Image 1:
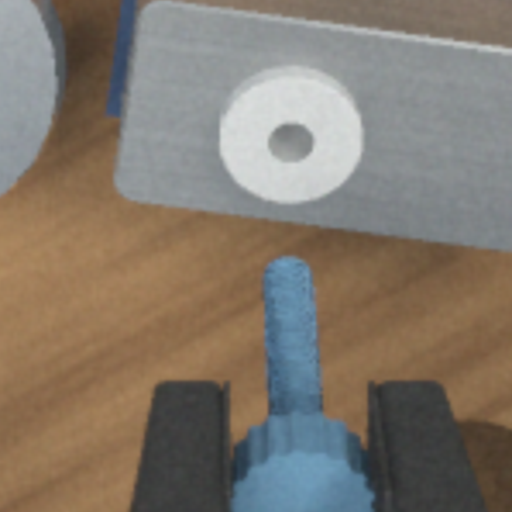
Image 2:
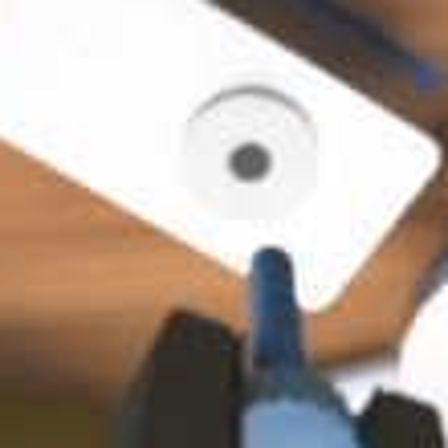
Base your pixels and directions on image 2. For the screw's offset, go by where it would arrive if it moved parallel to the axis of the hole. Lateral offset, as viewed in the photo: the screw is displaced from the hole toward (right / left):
Right
